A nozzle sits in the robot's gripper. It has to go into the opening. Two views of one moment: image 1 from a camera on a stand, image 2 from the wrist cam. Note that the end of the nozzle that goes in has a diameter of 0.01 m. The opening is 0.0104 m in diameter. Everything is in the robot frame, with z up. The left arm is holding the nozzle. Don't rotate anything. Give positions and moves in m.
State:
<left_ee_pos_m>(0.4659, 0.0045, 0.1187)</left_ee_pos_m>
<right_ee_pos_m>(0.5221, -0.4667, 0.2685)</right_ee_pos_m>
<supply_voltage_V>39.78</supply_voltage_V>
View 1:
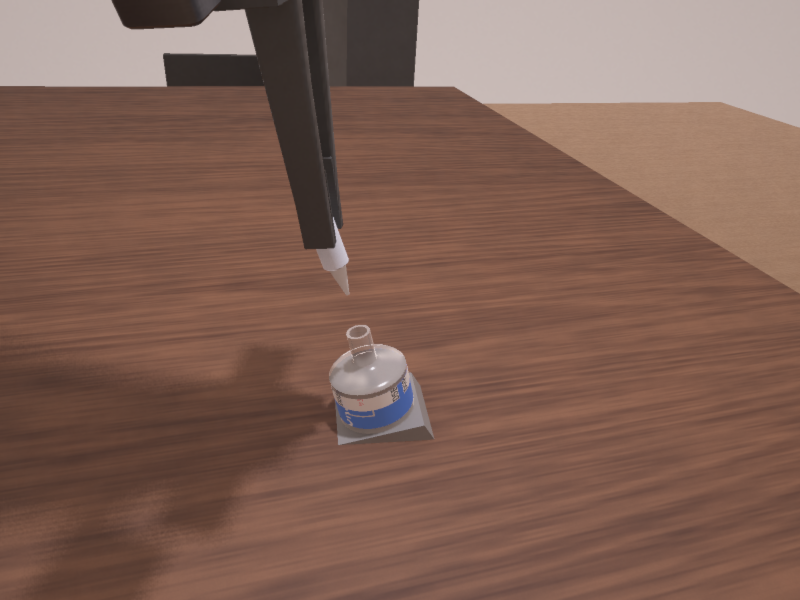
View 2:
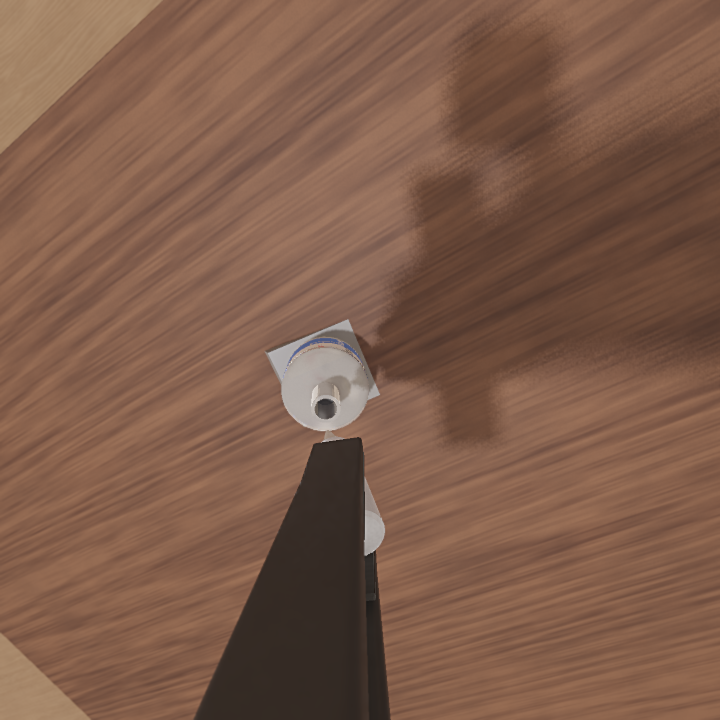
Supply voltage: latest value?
39.78 V
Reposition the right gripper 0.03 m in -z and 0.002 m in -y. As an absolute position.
(0.5221, -0.4687, 0.2385)
